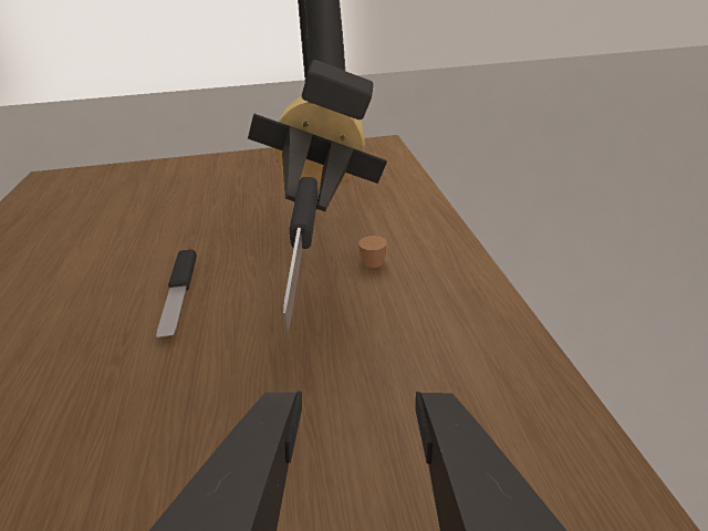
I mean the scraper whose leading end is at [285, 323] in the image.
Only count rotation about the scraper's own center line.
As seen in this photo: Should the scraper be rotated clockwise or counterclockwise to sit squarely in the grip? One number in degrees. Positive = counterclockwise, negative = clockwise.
-20

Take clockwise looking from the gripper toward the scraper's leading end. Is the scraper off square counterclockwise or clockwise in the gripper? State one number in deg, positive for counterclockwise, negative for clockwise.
-20
